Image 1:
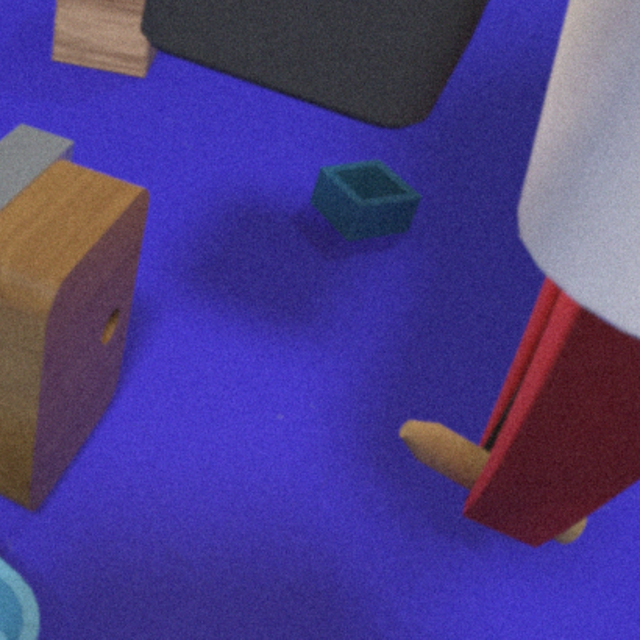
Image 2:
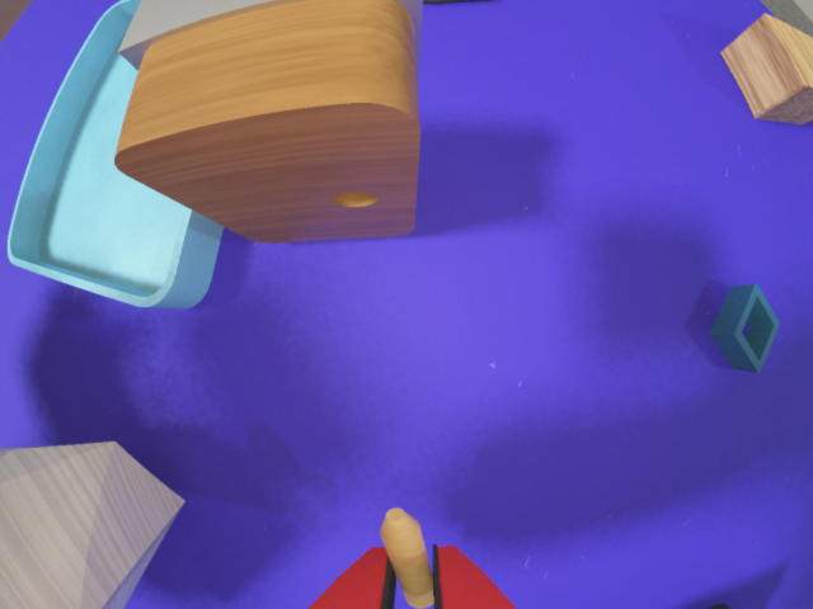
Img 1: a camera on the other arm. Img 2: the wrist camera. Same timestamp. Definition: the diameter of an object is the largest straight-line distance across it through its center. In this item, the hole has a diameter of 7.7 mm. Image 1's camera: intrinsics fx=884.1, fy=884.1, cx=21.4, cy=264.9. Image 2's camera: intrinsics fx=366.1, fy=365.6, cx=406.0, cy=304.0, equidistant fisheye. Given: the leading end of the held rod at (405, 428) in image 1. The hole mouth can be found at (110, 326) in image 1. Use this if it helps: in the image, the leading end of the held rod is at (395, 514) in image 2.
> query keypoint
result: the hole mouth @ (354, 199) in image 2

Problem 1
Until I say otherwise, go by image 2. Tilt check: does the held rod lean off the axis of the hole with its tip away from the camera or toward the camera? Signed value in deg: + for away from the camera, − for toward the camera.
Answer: -18

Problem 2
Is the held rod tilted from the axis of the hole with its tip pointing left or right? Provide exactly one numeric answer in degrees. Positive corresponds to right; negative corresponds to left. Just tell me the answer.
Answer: -10

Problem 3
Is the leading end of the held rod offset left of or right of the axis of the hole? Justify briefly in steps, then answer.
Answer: Tip at (395, 514), hole at (354, 199)
Gap along the axis ≈ 54.7 mm
Pushed straight in, it lands at (383, 198)
Its miss has a component of 28.8 px right
Scale that way ≈ 5.97 px/mm
Offset = 28.8 / 5.97 = 4.8 mm
Answer: Right
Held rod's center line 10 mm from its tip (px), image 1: (456, 458)
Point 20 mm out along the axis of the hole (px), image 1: (208, 366)
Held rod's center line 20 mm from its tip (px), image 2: (413, 571)
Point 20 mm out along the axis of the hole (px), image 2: (356, 319)
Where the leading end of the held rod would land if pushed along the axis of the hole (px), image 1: (121, 312)

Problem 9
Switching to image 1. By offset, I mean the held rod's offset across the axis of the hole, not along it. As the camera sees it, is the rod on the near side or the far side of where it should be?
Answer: the far side

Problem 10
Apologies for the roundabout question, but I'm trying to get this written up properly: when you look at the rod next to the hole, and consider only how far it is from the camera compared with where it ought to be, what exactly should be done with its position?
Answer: Move it closer to the camera
